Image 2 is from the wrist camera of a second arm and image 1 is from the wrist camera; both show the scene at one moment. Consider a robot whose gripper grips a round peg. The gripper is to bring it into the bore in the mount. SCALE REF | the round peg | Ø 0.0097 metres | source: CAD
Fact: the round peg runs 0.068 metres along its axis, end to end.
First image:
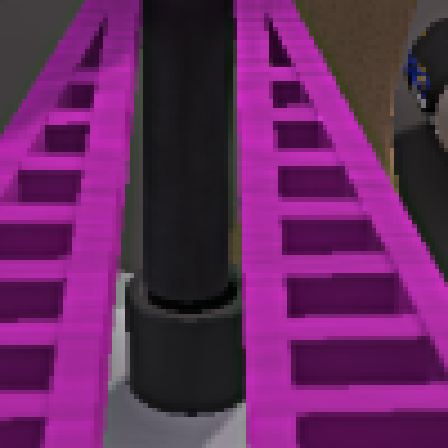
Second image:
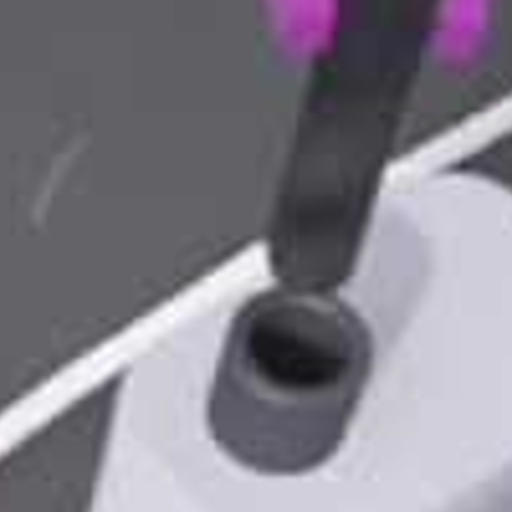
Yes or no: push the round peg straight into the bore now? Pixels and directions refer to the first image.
No. Move the round peg 0.5 mm to the right and 6.9 mm away from the viewer. Then guide it straight in.
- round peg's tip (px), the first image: (186, 279)
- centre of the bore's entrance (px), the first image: (190, 286)
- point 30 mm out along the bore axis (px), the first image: (186, 49)
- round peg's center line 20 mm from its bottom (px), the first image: (187, 117)
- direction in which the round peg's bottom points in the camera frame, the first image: [-0.05, 0.90, 0.43]
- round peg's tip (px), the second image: (309, 257)
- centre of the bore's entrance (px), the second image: (300, 342)
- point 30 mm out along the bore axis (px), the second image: (367, 144)
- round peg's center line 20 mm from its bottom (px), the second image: (348, 122)
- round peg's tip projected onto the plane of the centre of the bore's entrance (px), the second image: (299, 288)
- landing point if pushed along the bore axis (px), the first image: (187, 317)
